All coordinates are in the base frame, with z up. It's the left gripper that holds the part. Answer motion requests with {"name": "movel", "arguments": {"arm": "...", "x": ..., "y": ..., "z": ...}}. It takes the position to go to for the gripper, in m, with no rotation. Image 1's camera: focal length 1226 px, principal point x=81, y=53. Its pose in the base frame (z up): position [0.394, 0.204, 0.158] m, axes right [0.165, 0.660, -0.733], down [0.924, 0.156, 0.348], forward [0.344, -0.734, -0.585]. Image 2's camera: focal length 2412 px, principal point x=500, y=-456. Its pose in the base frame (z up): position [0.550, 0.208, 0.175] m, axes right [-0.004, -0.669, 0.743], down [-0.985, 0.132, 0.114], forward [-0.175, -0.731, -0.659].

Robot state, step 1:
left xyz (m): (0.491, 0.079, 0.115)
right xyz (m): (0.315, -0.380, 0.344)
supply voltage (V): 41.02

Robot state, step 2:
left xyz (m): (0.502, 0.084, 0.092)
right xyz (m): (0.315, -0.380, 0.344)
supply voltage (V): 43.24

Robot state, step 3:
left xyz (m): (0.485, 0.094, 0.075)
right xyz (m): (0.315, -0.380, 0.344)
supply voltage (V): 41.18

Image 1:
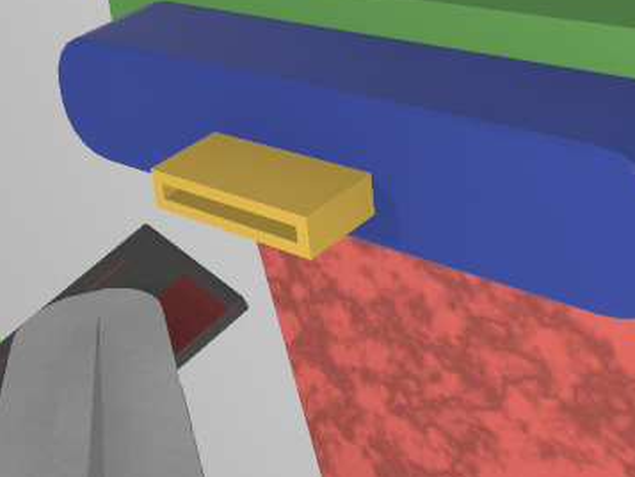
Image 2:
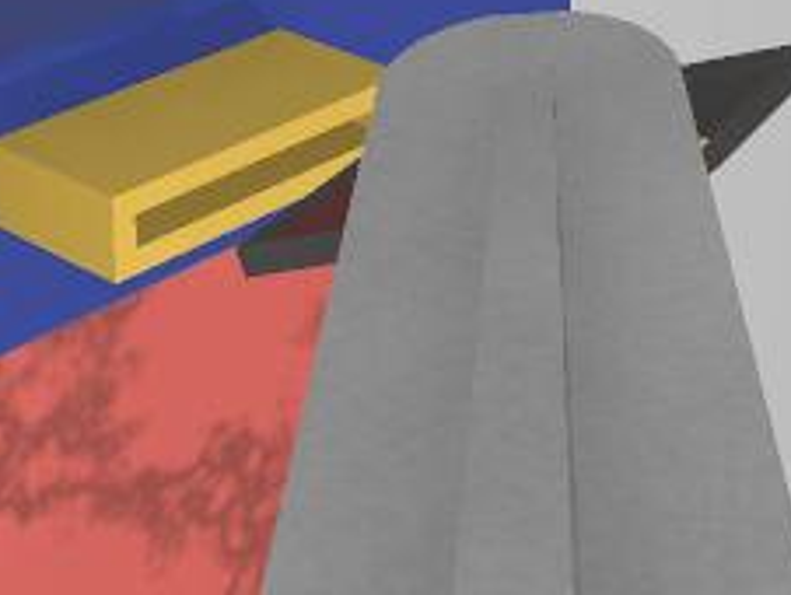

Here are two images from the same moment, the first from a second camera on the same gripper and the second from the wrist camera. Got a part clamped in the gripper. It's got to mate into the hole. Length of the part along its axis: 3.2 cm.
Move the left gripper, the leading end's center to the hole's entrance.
{"name": "movel", "arguments": {"arm": "left", "x": 0.483, "y": 0.092, "z": 0.066}}

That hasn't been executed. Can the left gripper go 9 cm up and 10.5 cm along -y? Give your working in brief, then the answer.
Now at (0.485, 0.094, 0.075)
Move by (0.000, -0.105, 0.090)
x: 0.485 + 0.000 = 0.485
y: 0.094 - 0.105 = -0.011
z: 0.075 + 0.090 = 0.165
=> {"name": "movel", "arguments": {"arm": "left", "x": 0.485, "y": -0.011, "z": 0.165}}

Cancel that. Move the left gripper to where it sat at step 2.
{"name": "movel", "arguments": {"arm": "left", "x": 0.502, "y": 0.084, "z": 0.092}}
